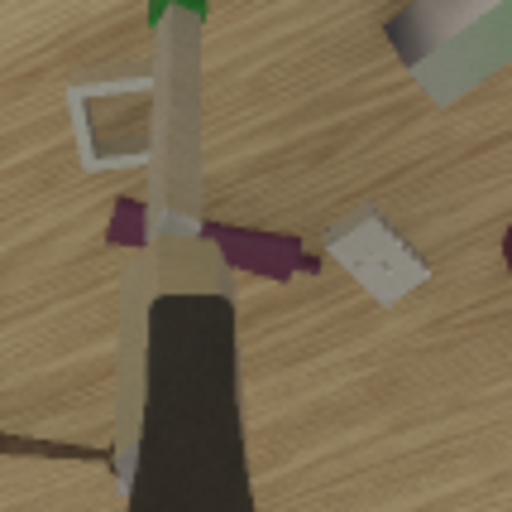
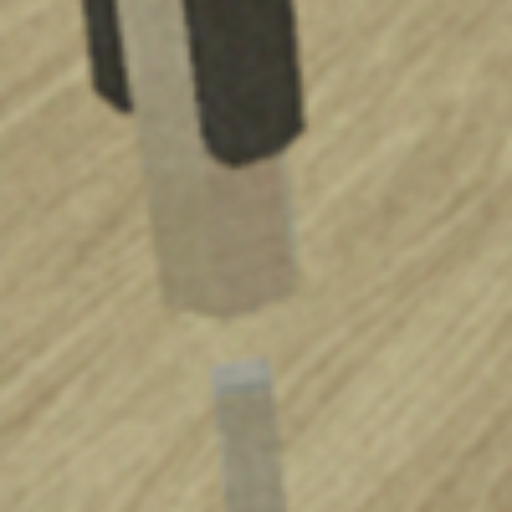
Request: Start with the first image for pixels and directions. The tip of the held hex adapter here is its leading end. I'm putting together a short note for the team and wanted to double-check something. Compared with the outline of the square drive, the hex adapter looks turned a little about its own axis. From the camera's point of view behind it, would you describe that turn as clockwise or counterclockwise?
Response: Counterclockwise
